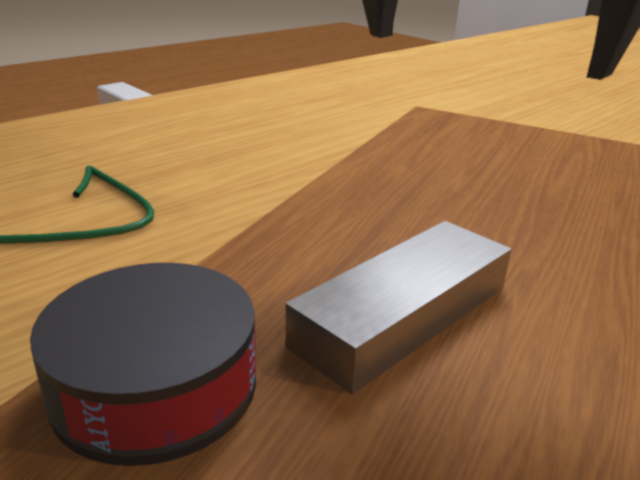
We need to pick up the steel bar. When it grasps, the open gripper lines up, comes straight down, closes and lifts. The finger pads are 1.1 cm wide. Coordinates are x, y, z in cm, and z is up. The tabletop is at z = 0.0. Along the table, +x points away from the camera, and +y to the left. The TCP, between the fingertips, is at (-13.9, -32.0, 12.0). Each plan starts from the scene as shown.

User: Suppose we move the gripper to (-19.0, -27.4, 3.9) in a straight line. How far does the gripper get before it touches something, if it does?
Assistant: All the way

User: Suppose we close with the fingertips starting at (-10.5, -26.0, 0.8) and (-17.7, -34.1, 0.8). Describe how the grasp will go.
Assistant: It swings in the fingers, since they grip too far from its center of mass.

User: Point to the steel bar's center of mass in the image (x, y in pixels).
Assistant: (405, 294)

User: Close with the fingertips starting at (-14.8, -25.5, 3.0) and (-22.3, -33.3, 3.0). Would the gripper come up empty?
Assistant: Yes

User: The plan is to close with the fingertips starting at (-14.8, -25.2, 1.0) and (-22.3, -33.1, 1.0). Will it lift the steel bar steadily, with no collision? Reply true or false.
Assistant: true
